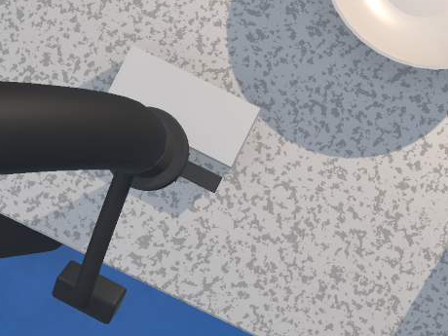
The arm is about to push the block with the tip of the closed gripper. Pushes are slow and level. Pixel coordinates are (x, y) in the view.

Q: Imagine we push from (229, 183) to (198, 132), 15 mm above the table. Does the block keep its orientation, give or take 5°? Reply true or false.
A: false
